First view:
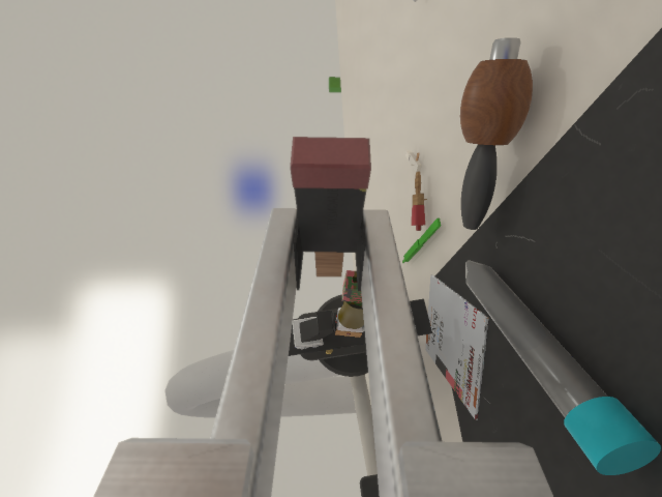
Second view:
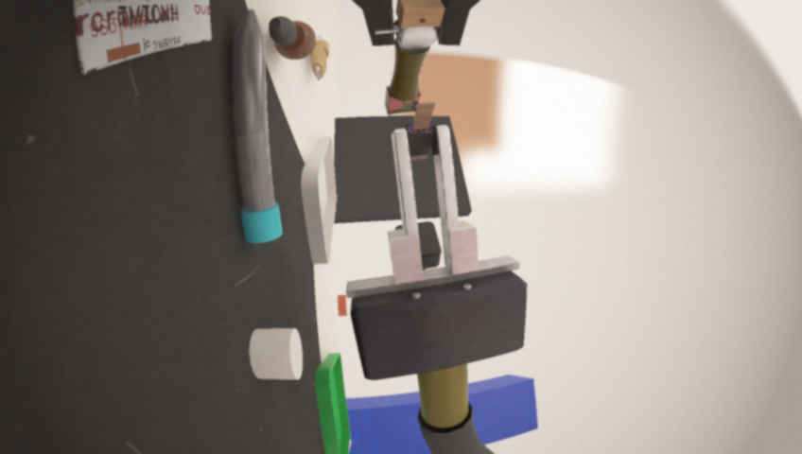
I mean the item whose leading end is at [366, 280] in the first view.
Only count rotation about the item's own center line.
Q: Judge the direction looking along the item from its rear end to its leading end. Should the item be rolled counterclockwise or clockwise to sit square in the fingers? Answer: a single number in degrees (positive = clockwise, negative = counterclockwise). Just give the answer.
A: 13
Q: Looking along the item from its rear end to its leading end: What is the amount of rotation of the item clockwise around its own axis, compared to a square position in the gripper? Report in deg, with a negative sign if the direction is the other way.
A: -13
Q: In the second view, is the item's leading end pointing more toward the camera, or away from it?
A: Away
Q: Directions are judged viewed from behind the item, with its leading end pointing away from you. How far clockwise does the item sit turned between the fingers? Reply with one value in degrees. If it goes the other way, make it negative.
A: -13
